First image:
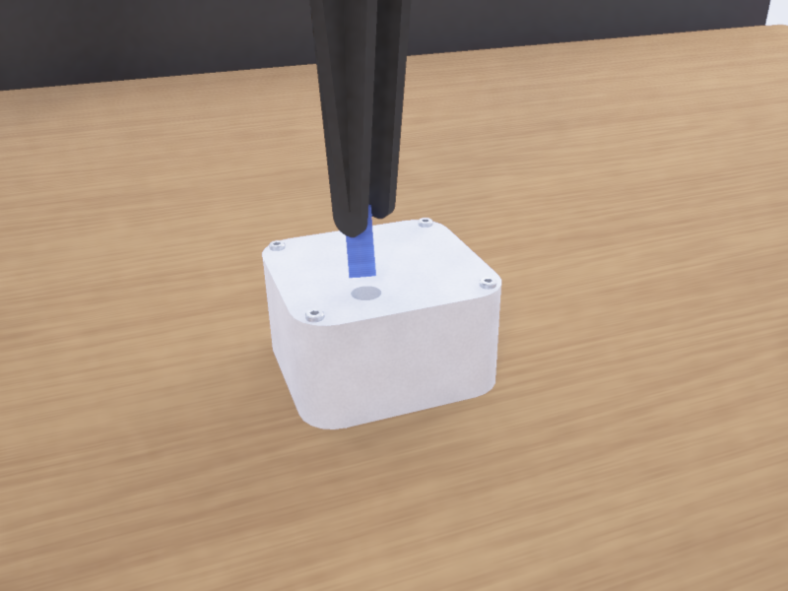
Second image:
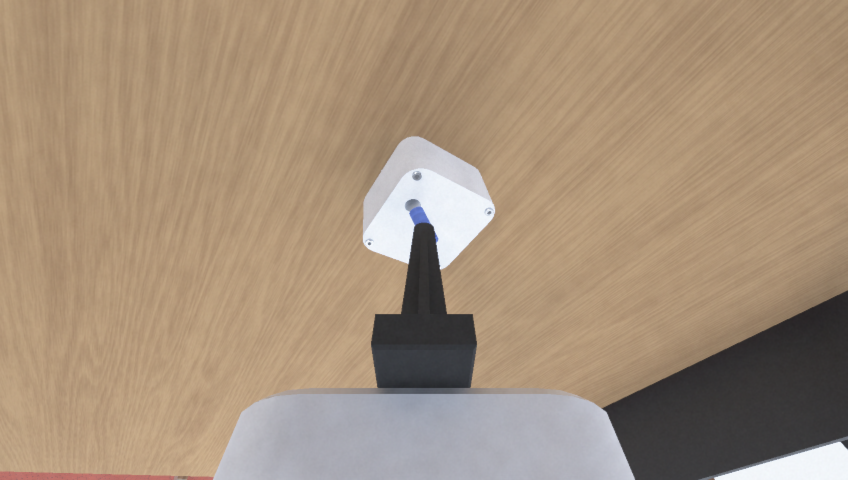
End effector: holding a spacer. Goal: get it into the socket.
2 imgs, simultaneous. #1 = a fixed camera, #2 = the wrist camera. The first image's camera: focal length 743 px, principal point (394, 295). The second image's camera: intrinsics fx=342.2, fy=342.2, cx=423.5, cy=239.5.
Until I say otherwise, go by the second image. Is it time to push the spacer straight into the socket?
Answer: No. Swing the spacer's rear end 16.0° left and 19.8° towards the camera, pivoting on its tip. Move the spacer 1.2 mm left. Then guide it straight in.
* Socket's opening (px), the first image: (366, 293)
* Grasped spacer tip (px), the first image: (362, 276)
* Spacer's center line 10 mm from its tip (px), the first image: (359, 240)
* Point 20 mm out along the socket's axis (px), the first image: (363, 225)
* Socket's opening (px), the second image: (412, 205)
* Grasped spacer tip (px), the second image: (416, 211)
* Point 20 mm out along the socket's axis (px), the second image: (416, 231)
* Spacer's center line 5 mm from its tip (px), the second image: (419, 219)
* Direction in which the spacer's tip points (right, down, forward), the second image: [-0.40, -0.81, 0.43]
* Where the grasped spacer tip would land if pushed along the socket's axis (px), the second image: (415, 205)
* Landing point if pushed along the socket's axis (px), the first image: (363, 291)
